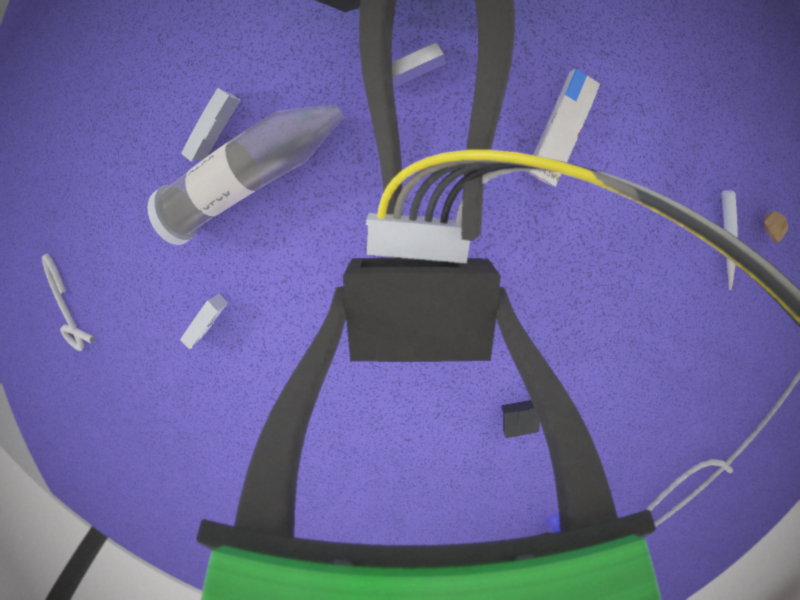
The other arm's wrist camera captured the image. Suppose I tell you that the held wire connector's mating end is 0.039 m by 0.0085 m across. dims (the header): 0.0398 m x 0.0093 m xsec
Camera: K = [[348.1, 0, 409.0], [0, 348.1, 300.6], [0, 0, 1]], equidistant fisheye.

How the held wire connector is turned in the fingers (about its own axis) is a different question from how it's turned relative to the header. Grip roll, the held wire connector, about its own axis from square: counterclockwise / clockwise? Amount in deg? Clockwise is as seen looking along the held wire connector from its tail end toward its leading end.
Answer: counterclockwise, 29°
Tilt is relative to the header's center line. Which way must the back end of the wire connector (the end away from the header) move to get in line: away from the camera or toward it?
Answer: Away from the camera
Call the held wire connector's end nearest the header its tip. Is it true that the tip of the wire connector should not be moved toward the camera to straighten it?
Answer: No
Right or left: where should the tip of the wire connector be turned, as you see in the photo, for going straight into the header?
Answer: right
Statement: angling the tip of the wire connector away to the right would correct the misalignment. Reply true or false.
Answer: true
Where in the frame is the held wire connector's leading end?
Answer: (416, 254)
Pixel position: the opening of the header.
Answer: (410, 263)
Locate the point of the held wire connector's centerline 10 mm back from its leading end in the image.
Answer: (419, 231)
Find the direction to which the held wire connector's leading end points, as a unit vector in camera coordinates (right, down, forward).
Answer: [-0.09, 0.86, 0.51]
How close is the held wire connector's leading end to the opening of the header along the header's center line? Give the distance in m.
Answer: 0.0035 m
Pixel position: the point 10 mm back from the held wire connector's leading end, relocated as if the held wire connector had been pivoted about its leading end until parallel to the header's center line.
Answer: (416, 230)
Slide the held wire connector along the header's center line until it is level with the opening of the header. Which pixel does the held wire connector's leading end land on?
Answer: (416, 263)
